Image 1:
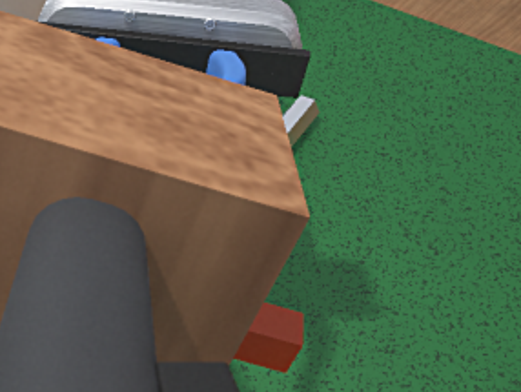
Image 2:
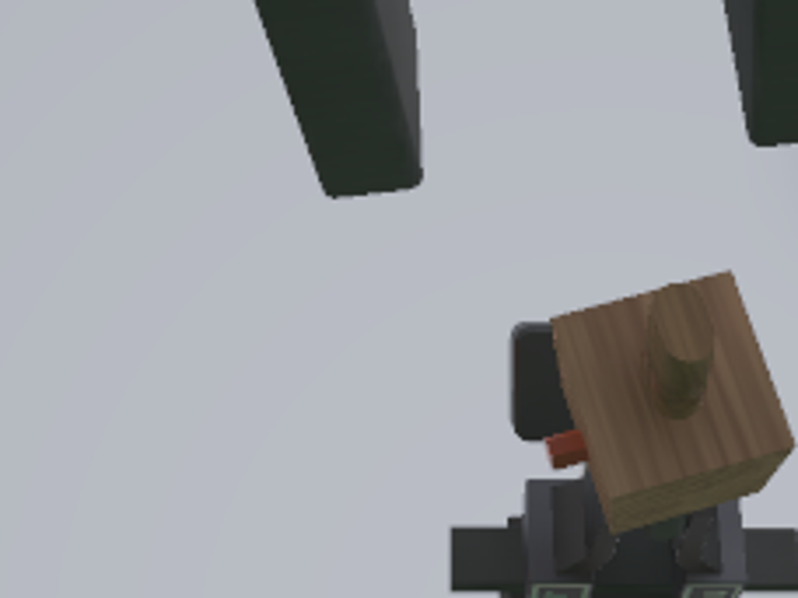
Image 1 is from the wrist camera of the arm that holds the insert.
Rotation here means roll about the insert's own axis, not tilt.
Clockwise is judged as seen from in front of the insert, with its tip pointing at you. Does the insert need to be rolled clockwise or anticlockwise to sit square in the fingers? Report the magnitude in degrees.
15° clockwise
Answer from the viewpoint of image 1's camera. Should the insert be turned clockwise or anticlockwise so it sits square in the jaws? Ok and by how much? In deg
15° anticlockwise
